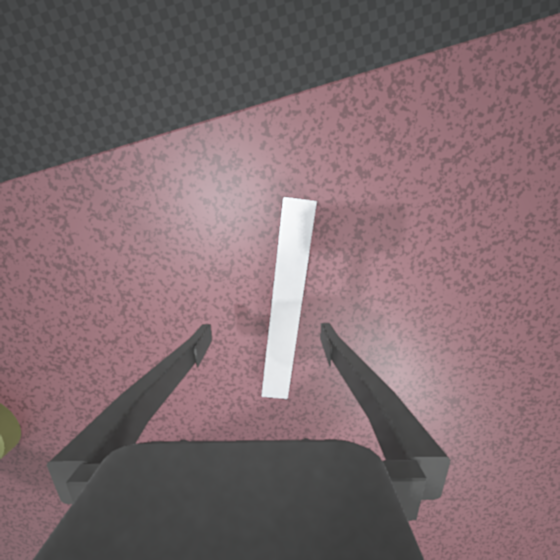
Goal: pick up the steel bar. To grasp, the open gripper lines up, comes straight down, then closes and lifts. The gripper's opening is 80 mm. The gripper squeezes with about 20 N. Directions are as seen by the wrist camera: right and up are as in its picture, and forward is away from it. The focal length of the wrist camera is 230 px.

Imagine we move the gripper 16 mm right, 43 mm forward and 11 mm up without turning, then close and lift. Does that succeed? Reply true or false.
true

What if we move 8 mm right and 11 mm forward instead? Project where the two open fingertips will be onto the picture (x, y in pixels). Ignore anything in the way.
(226, 328) and (328, 327)

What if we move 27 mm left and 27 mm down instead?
(176, 368) and (284, 367)
